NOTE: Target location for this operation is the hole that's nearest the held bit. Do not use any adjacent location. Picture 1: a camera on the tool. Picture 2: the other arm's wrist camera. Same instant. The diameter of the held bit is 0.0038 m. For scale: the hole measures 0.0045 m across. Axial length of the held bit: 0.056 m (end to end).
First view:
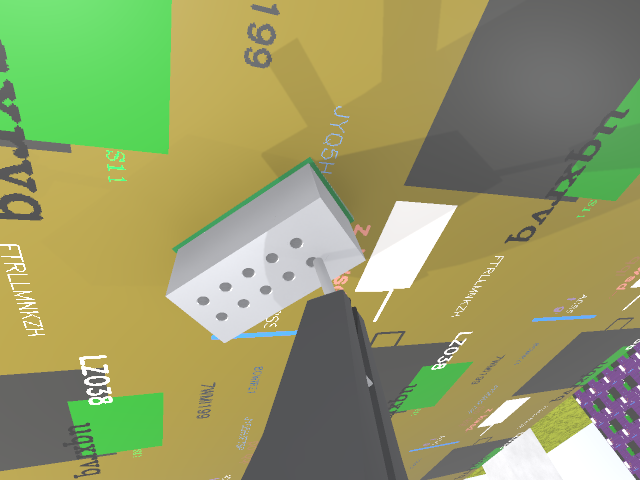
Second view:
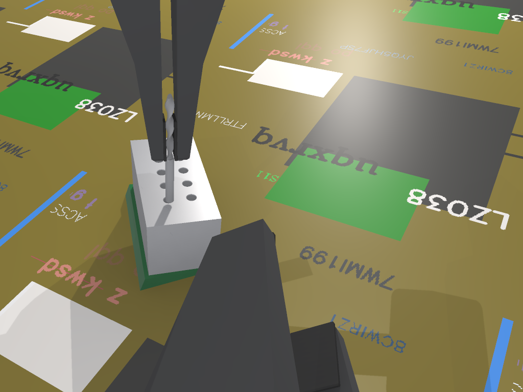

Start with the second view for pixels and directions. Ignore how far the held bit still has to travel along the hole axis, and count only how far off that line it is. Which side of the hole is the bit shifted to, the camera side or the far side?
The camera side, 2.3 mm.

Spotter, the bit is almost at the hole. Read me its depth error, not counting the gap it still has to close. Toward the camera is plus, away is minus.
+2.3 mm

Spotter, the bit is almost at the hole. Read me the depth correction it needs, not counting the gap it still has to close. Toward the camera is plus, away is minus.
-2.3 mm

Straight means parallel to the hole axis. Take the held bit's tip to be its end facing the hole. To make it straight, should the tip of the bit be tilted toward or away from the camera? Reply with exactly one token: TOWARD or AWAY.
TOWARD

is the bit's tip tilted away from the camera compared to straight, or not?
yes

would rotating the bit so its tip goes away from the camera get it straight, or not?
no
